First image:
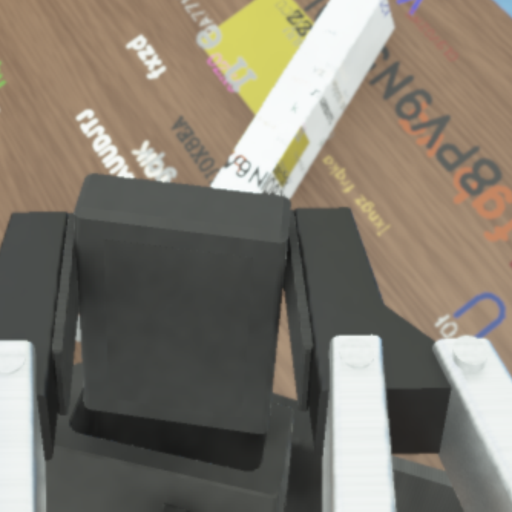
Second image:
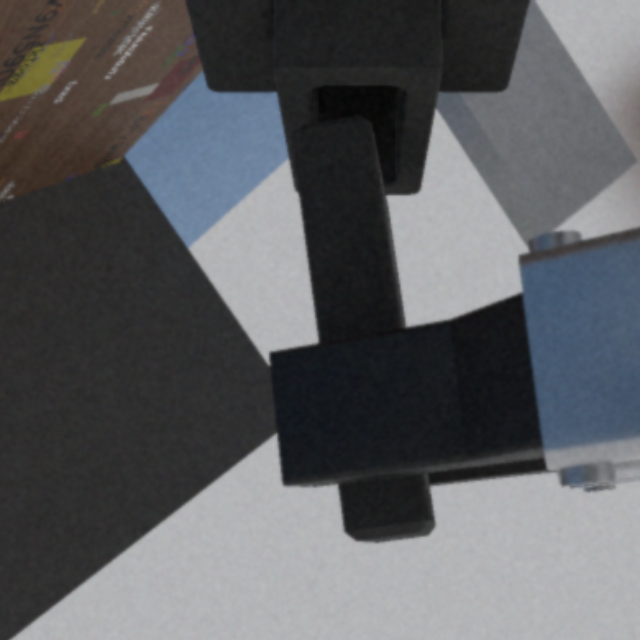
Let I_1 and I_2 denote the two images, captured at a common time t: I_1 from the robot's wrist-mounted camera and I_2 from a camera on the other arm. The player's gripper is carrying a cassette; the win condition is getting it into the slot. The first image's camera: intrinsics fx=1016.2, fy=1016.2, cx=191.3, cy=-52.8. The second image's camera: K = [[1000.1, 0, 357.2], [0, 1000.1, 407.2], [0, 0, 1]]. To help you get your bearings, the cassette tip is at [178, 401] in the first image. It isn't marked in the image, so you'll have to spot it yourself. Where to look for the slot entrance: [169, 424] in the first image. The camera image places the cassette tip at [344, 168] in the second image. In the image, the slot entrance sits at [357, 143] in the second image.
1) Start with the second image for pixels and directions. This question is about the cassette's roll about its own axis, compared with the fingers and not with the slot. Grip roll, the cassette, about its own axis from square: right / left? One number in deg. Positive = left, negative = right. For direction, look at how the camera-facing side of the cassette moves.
-9

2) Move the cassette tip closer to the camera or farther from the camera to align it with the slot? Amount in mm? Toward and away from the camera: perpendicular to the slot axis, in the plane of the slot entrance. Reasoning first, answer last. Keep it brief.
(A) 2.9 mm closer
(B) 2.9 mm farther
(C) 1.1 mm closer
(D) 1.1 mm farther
The second image: tip at [344, 168], slot at [357, 143]
The first image: tip at [178, 401], slot at [169, 424]
Let g be the gap along the axis, d the offset away from the second image's camera, and s the offset to the right in the second image
s ≈ -1.8 mm
In the second image it looks 3.2 mm out along the axis: 0.93 g + 0.37 d = 3.2
In the first image it looks 1.5 mm across the axis (right is positive): -0.97 d - 0.24 s = 1.5
Solving: g = 3.9 mm, d = -1.1 mm
Answer: D

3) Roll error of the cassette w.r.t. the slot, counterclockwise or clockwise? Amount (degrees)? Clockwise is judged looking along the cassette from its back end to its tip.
counterclockwise, 6°

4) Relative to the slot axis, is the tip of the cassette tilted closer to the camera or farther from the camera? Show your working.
If it were straight, the cassette would be seen about 69° from end-on
It's seen about 68° from end-on
Its back end leans 69 - 68 = 1° closer to the camera, so its tip points farther from the camera
Answer: farther

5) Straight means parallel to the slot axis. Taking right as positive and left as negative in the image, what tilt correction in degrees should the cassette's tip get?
8°

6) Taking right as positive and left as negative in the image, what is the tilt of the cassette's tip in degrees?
-8°

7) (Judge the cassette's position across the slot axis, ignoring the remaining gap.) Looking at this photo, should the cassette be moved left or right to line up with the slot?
It should be moved right.

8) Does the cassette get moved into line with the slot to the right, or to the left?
right

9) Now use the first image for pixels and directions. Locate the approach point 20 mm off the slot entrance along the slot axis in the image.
[171, 337]

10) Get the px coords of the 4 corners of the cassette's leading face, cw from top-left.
[99, 371], [264, 394], [261, 432], [90, 407]

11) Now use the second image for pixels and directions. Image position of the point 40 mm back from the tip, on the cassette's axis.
[386, 469]

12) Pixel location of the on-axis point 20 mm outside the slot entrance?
[357, 290]

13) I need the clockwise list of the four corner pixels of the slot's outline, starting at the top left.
[309, 86], [406, 86], [395, 186], [320, 186]

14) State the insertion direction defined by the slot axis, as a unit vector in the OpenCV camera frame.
[0.00, -0.99, 0.12]

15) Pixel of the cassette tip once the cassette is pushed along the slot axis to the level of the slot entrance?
[344, 139]

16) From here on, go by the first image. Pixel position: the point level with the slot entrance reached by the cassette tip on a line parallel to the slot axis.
[178, 417]
